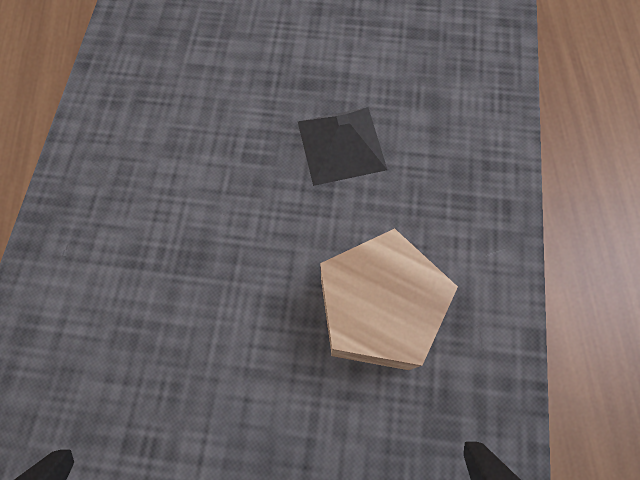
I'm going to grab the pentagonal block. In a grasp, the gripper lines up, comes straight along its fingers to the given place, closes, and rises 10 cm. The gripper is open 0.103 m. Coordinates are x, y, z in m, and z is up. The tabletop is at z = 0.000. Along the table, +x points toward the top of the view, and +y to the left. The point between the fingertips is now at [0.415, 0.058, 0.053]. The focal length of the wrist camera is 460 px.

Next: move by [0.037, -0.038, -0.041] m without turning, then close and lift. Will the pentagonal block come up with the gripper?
Yes.
